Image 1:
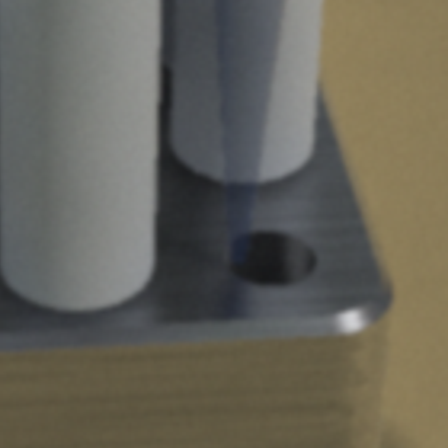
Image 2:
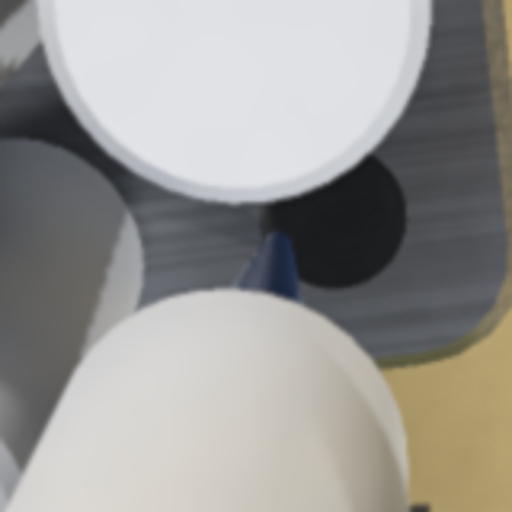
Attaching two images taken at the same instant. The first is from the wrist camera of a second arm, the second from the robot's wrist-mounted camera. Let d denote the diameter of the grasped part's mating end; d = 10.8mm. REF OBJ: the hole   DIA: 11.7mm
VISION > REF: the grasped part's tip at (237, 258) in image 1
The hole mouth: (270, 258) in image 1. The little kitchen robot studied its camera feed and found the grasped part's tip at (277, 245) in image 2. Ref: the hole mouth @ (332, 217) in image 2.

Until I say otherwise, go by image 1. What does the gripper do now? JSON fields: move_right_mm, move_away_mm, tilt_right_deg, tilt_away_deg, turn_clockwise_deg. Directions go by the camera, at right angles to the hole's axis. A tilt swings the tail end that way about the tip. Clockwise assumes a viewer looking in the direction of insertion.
{"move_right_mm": 4.2, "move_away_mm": 2.2, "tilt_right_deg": 0, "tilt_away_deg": -3, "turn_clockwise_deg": 0}
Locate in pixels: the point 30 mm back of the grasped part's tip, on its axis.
(247, 50)
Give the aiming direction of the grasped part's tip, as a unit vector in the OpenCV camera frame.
[-0.02, 0.90, 0.44]
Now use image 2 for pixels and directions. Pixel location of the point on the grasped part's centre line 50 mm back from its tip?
(233, 448)
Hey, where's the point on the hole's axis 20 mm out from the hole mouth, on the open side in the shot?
(325, 291)
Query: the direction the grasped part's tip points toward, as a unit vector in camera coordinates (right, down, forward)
[0.00, -0.39, 0.92]
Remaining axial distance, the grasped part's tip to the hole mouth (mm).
1 mm
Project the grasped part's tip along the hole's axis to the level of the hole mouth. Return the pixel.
(278, 241)
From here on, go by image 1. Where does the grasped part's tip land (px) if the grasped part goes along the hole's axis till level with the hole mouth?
(236, 266)
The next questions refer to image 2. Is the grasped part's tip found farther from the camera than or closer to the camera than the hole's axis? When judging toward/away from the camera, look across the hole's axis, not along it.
farther
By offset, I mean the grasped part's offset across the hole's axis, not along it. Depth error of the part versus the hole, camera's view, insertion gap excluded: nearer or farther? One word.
farther
